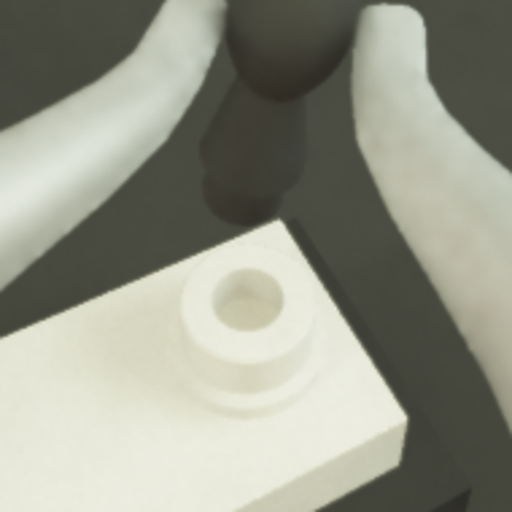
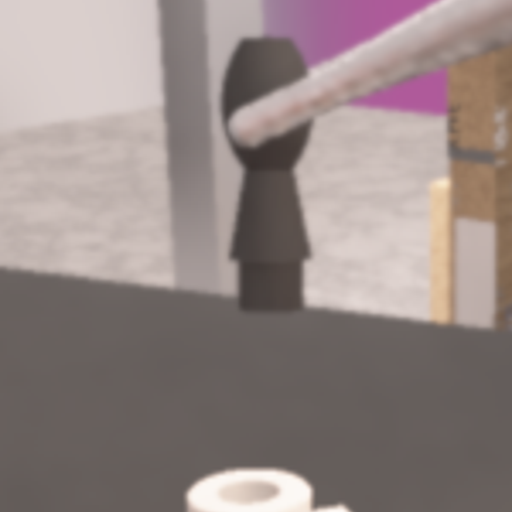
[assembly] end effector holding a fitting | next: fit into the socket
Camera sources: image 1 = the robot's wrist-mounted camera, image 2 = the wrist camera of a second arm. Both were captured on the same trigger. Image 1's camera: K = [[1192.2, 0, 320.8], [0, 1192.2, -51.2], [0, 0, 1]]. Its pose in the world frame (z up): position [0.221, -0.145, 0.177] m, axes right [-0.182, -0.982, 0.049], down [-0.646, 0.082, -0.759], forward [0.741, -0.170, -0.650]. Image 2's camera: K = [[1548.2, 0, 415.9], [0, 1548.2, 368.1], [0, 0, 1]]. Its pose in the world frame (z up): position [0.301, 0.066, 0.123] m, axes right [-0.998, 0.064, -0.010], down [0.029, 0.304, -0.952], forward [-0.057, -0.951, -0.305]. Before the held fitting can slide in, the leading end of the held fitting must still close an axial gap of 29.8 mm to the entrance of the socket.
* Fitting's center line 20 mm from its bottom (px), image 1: x=273, y=80
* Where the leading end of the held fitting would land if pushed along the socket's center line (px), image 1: x=240, y=330
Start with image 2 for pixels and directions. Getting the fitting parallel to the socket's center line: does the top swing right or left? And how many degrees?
1 deg left
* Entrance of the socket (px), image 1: x=247, y=299
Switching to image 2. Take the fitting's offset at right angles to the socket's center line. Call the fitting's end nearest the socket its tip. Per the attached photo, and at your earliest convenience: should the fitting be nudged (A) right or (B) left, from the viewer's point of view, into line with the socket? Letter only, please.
B
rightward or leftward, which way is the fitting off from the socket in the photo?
rightward
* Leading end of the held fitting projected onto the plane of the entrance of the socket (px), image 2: x=279, y=495
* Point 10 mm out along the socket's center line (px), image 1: x=248, y=257
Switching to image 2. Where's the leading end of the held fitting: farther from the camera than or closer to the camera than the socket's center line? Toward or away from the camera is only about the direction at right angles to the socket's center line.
Closer
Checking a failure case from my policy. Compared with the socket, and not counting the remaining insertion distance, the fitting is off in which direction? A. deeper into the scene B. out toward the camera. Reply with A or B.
B
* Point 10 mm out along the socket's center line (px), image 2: x=246, y=431
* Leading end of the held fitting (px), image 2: x=271, y=309
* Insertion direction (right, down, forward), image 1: [-0.05, 0.76, 0.65]
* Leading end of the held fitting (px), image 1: x=241, y=194
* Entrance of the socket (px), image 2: x=249, y=491
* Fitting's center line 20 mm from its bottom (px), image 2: x=269, y=174
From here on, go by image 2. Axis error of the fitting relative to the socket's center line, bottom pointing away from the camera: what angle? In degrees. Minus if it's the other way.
-10
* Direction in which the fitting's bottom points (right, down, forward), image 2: [0.01, 0.99, 0.14]
